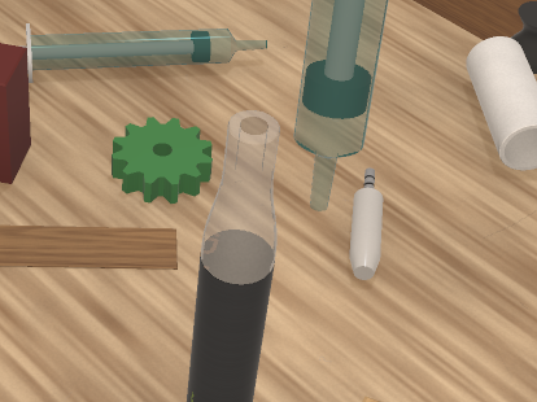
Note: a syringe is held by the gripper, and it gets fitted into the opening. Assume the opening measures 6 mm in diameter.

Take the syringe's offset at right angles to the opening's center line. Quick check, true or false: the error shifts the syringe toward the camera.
True
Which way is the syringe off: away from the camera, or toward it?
toward
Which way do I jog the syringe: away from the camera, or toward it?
away
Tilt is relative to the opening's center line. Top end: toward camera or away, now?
away
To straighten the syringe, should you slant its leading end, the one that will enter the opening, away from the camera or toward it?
away
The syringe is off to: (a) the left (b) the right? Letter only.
b
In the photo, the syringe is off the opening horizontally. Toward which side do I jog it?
The left side
